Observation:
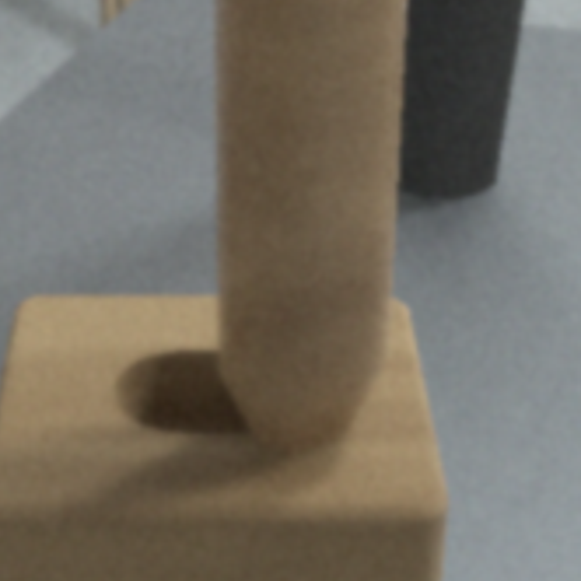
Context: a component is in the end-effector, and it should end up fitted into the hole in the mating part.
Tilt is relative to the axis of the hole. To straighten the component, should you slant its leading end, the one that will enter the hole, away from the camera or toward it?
toward
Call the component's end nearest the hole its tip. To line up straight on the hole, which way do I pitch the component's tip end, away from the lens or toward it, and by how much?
Toward the lens, 2°
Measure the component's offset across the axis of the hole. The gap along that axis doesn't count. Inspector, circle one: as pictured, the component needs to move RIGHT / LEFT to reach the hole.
Left
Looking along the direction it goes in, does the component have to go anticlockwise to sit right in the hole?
No
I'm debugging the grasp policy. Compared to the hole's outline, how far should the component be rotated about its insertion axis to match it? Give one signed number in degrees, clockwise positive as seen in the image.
29°
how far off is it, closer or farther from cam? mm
closer, 3.3 mm
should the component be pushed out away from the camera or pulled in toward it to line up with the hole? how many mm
pushed out away from the camera, 3.3 mm
